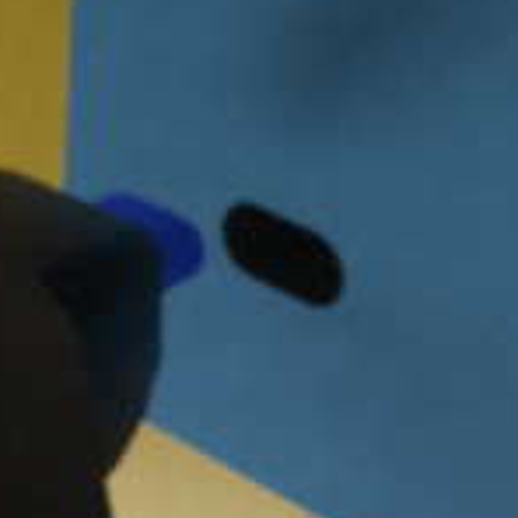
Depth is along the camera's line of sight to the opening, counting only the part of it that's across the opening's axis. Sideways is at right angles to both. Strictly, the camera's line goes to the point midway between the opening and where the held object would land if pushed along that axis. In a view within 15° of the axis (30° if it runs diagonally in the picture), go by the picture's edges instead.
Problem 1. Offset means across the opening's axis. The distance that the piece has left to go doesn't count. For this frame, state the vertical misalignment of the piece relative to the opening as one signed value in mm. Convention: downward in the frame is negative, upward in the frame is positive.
+4 mm
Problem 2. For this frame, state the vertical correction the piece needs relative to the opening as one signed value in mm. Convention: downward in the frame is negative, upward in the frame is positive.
-4 mm
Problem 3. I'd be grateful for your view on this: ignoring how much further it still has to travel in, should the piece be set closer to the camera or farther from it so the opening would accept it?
closer
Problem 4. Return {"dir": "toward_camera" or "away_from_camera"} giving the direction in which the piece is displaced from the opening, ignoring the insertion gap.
{"dir": "away_from_camera"}
